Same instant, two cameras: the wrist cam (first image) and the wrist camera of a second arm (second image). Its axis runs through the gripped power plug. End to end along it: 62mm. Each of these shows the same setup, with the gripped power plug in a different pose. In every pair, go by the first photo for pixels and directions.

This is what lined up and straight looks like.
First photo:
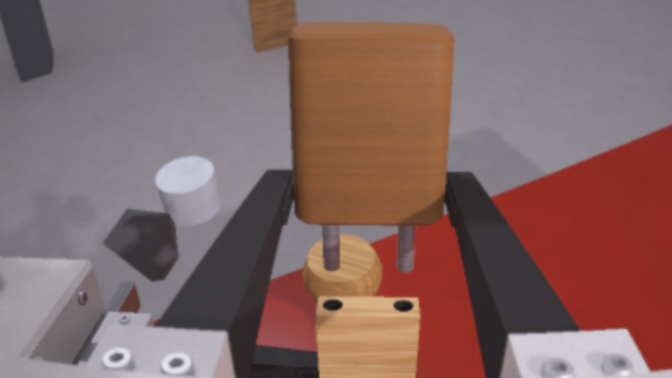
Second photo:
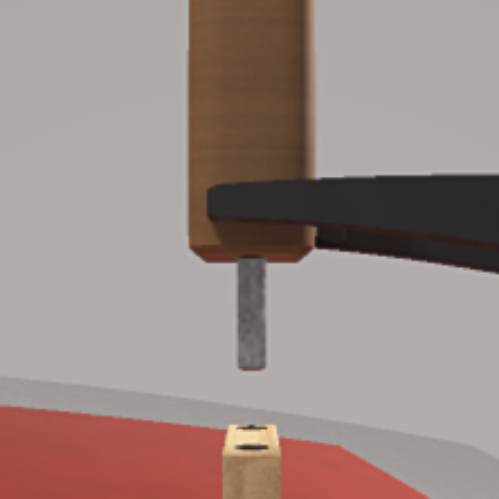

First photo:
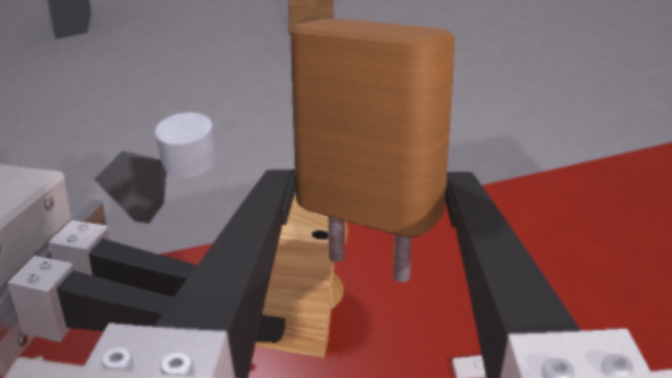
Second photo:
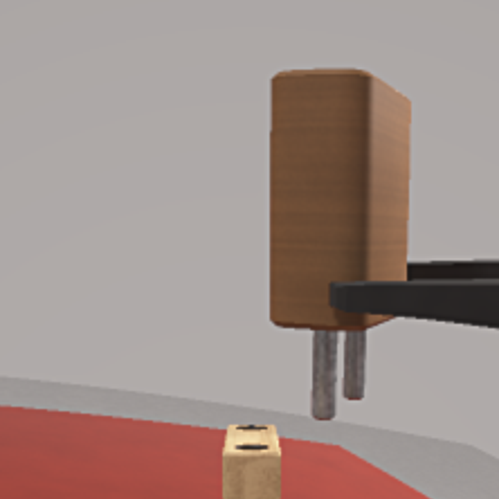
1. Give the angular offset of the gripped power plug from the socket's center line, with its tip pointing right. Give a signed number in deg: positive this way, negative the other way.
5

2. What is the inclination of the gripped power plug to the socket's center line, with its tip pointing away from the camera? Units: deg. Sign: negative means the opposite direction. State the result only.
-1

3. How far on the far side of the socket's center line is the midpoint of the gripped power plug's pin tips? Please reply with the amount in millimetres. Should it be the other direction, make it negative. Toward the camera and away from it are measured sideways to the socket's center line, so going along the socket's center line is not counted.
-19.5
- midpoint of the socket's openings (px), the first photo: [288, 230]
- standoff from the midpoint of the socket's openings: 1.7 mm

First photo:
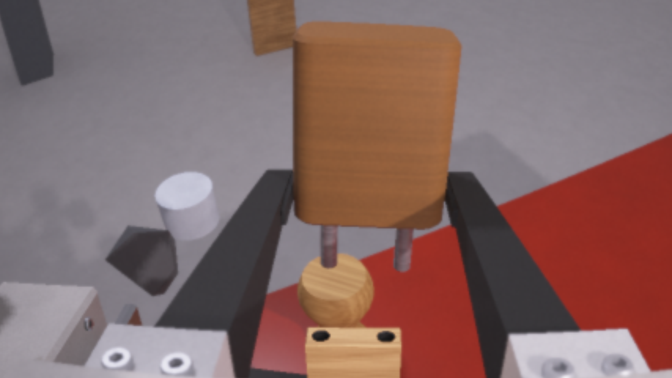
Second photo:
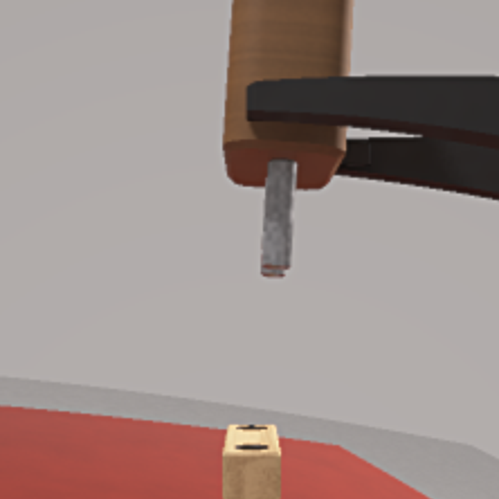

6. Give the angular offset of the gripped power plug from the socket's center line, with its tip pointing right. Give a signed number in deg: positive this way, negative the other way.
-2

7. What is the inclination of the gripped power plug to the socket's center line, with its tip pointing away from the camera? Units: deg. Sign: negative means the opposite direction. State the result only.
3

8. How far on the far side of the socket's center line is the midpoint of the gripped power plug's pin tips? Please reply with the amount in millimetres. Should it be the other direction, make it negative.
-3.7
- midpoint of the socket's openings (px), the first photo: [353, 336]
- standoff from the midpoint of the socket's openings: 26.6 mm
